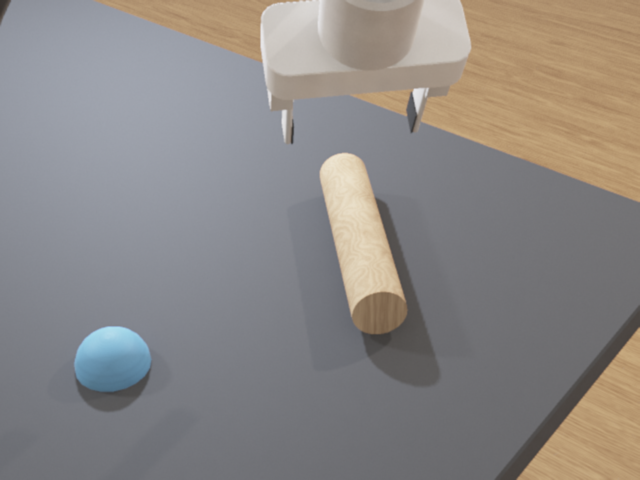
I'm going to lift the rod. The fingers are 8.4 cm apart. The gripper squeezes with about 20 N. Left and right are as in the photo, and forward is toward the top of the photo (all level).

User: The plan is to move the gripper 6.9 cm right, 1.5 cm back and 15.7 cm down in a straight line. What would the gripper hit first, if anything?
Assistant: The rod
